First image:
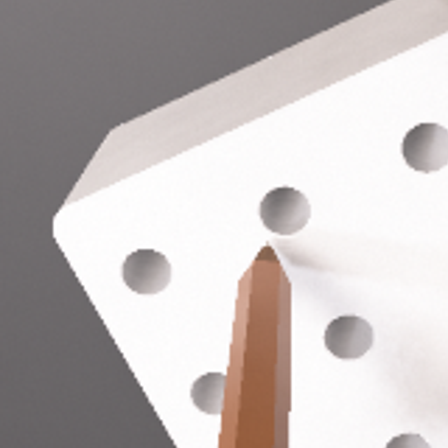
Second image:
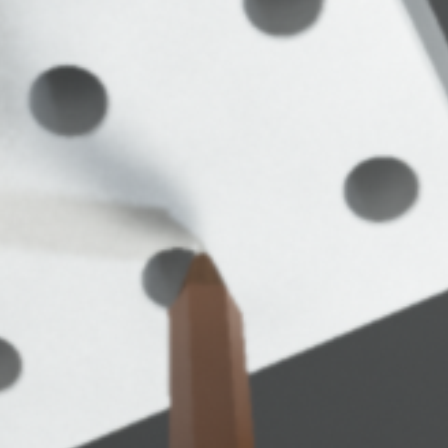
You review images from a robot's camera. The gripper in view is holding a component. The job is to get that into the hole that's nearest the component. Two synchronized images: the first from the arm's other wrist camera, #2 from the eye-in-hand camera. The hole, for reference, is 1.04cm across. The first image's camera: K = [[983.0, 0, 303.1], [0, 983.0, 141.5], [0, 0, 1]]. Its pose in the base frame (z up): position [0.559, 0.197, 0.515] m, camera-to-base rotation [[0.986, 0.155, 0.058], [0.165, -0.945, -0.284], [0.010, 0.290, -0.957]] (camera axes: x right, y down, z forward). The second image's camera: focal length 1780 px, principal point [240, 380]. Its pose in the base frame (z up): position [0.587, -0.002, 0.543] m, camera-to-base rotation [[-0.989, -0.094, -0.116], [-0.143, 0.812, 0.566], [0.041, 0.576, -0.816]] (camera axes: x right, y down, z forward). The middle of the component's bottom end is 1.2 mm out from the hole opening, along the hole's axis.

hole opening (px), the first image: [285, 211]
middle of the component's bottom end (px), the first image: [267, 243]
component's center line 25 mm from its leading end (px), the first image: [263, 301]
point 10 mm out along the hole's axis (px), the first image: [284, 230]
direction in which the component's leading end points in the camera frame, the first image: [-0.01, -0.31, 0.95]
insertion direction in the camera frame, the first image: [-0.01, -0.29, 0.96]
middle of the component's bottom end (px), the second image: [201, 245]
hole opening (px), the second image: [177, 280]
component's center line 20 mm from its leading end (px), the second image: [205, 323]
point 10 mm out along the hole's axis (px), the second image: [178, 320]
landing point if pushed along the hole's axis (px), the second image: [201, 241]
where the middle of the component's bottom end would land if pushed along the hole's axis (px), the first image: [267, 241]
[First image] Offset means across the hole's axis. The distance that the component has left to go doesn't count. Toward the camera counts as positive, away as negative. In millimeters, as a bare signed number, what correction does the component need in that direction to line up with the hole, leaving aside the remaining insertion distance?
6.4
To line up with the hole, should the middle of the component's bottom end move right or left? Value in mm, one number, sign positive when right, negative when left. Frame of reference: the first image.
+3.2
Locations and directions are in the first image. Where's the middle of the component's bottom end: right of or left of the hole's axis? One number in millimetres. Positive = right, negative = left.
-3.2
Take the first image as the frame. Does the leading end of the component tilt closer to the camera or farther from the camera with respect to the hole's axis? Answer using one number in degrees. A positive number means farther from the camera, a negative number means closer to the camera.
-1
